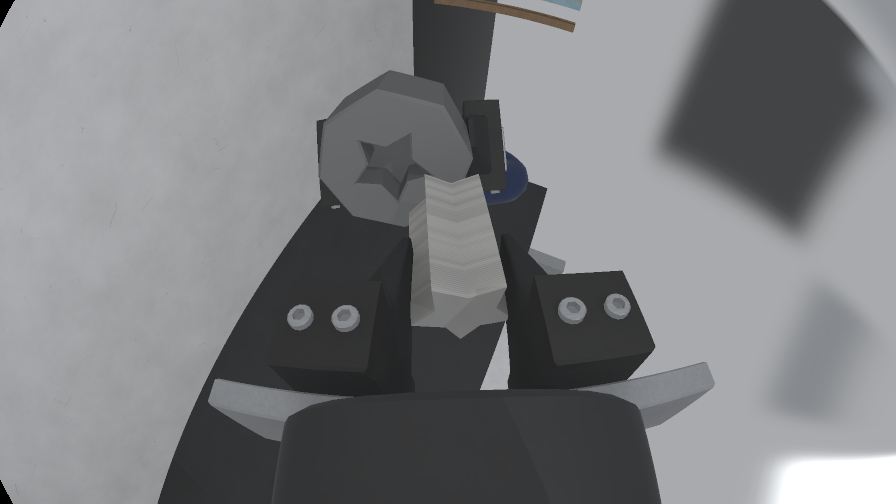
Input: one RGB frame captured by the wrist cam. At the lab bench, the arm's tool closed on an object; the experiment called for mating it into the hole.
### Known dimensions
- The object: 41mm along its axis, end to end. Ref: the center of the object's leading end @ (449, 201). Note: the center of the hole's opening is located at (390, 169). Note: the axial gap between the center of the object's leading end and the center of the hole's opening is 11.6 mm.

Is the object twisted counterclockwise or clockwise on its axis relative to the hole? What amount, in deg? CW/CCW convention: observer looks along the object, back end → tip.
Clockwise, 8°
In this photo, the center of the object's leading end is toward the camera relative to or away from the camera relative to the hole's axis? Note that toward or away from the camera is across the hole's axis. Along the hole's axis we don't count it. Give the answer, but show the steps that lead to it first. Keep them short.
Tip at (449, 201), hole at (390, 169)
Gap along the axis ≈ 11.6 mm
Pushed straight in, it lands at (448, 182)
Its miss has a component of 8.2 px away from the camera
Scale that way ≈ 2.47 px/mm
Offset = 8.2 / 2.47 = 3.3 mm
So: Away
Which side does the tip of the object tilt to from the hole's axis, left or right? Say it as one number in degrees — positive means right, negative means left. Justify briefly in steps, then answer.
Tip at (449, 201)
30 mm back along its center line: (460, 278)
If it were straight, that would be at (452, 272)
The difference has a component of 8.8 px right
At about 3.9 px/mm, that's 8.8 / 3.9 = 2.3 mm
Its back end leans asin(2.3 / 30) = 4° that way, so its tip points left
So: -4
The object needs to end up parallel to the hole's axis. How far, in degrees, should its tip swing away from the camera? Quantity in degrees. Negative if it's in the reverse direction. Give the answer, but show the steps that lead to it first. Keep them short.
If it were straight, the object would be seen about 36° from end-on
It's seen about 41° from end-on
Its back end leans 41 - 36 = 5° away from the camera, so its tip points toward the camera
So: 5
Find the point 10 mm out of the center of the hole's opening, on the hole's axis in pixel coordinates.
(386, 184)
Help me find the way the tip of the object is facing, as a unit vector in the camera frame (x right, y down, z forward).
[-0.10, -0.76, 0.64]
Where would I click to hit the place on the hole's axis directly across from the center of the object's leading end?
(385, 187)
